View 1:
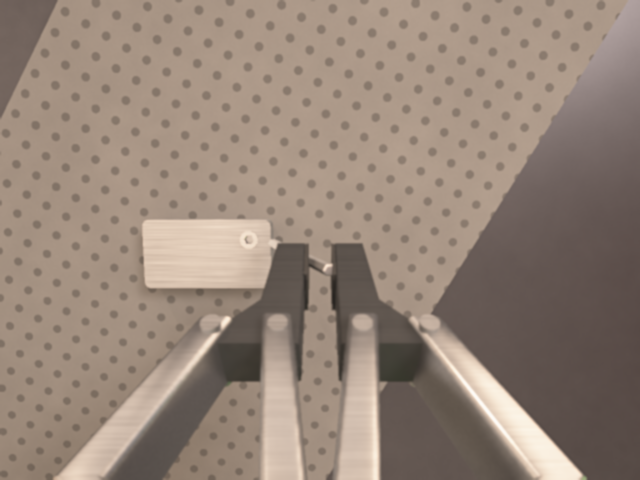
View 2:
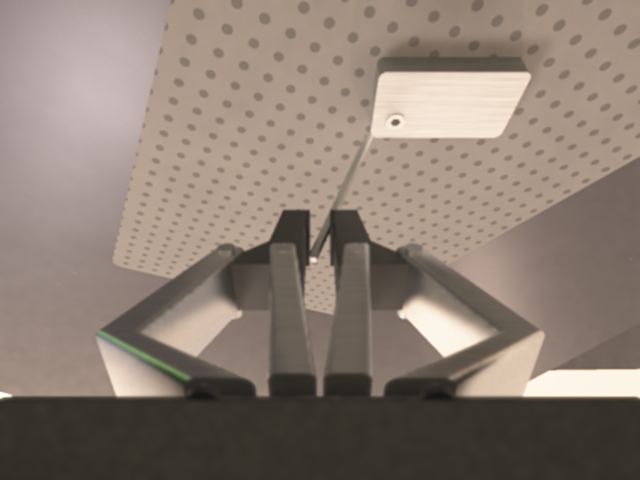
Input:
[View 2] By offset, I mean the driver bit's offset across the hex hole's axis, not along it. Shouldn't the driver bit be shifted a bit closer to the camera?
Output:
No
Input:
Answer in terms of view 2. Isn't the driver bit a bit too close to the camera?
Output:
Yes
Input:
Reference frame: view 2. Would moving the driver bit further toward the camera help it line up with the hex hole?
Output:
No
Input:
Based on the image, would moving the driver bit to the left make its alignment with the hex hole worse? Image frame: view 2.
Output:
Yes
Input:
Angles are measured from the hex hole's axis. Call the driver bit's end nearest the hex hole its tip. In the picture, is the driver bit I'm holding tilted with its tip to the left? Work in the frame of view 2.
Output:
No
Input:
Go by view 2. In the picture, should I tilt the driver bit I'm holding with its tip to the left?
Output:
Yes
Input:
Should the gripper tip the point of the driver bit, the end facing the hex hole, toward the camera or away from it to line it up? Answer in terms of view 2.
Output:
Toward the camera
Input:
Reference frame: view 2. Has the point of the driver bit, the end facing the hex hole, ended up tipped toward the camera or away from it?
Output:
Away from it
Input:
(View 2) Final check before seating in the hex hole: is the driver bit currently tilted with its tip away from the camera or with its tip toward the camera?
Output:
It is tilted with its tip 6° away from the camera.
